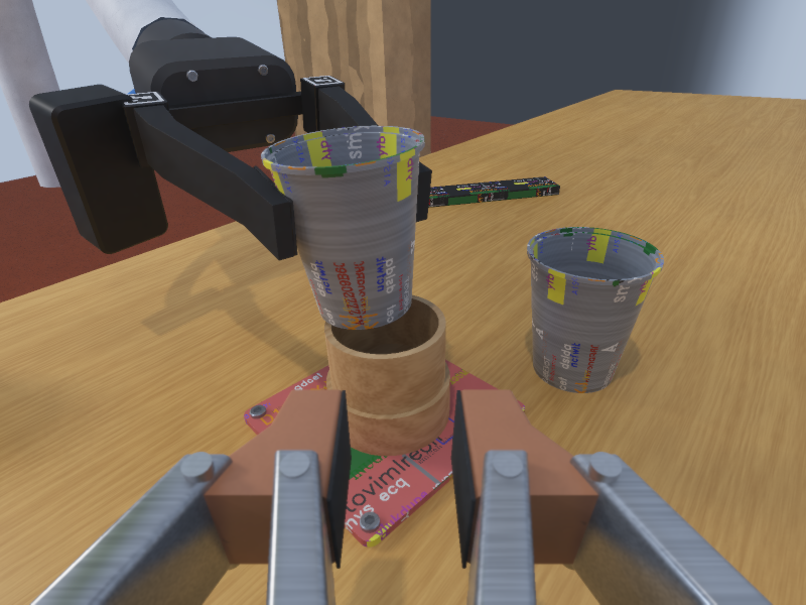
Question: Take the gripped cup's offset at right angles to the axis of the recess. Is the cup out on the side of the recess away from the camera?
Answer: Yes
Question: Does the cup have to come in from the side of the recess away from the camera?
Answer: Yes
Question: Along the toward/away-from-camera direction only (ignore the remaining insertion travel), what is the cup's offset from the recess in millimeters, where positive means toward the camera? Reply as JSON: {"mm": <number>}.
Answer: {"mm": -9}
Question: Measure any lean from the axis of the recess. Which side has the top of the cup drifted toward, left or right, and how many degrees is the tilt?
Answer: Left, 3°
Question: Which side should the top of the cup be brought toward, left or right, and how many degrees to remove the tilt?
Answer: Right, 3°
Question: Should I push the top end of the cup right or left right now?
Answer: Right
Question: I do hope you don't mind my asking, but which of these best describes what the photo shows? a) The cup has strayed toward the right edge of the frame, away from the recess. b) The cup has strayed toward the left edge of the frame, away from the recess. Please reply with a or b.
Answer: b
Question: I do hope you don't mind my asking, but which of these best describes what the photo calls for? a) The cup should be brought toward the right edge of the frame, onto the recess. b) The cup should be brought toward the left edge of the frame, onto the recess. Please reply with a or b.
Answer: a
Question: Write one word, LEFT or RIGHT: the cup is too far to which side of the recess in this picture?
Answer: LEFT
